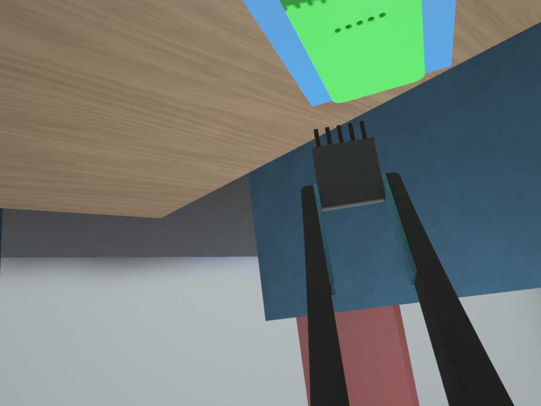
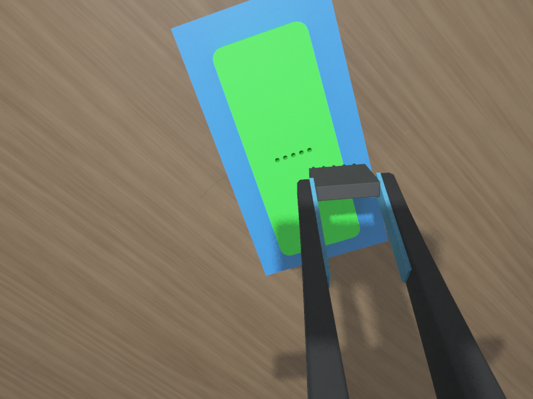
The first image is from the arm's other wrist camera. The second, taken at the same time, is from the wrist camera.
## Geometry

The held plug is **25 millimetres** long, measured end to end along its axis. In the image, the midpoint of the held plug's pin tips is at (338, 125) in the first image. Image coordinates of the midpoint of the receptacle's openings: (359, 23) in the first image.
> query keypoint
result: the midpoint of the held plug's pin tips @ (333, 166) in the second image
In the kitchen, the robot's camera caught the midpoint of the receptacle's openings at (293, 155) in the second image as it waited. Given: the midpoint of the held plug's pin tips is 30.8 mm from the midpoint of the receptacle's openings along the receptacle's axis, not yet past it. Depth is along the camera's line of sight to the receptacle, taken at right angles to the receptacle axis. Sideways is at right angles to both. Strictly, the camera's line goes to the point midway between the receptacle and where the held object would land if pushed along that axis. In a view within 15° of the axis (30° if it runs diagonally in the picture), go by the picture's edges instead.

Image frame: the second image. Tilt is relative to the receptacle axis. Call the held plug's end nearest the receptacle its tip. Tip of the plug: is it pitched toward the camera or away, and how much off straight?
Away, 2°
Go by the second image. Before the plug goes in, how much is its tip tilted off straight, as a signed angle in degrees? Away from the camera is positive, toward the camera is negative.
+2°
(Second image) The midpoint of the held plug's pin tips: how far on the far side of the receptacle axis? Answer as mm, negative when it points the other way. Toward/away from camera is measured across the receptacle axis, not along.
-0.6
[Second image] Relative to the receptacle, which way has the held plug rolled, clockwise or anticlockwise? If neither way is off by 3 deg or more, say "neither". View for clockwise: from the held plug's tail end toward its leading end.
clockwise
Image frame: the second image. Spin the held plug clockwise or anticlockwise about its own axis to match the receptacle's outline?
anticlockwise
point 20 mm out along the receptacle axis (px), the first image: (371, 80)
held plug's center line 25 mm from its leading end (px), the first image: (352, 205)
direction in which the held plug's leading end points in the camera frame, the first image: [-0.13, -0.97, 0.22]
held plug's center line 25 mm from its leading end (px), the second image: (348, 191)
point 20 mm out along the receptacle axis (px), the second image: (297, 171)
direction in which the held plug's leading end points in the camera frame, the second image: [-0.01, -0.36, 0.93]
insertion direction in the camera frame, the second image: [-0.02, -0.40, 0.92]
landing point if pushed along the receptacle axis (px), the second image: (321, 142)
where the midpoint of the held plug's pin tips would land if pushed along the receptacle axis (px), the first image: (322, 39)
